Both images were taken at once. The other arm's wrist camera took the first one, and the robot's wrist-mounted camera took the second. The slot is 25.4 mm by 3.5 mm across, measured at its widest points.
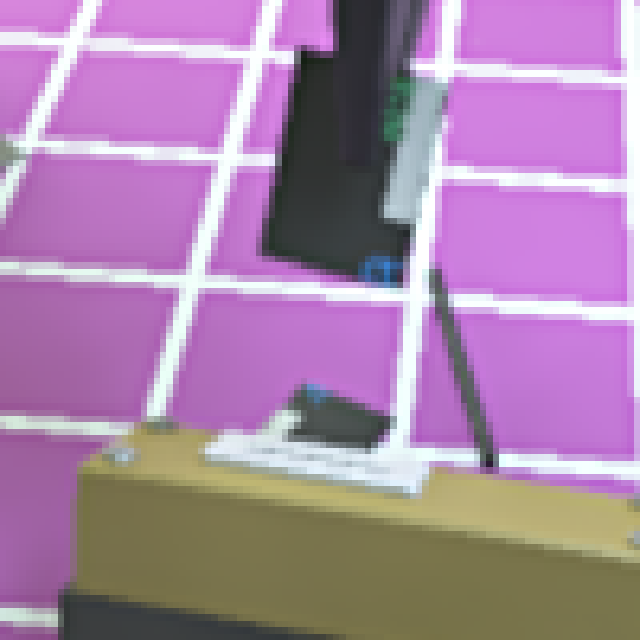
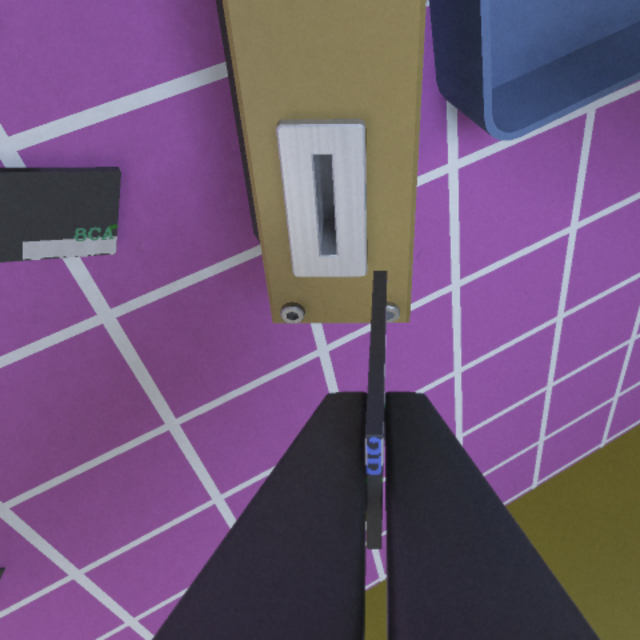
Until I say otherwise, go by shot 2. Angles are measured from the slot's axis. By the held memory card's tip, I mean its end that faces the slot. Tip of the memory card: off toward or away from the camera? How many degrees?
Away, 6°
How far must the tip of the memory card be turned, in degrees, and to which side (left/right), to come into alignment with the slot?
2 degrees, left
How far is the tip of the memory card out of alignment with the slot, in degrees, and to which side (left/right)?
2 degrees, right
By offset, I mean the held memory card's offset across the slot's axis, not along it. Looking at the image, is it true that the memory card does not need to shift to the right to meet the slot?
Yes
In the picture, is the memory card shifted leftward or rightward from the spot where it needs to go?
It's shifted rightward.
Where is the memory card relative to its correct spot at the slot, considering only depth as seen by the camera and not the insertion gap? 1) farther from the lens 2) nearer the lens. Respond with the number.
2
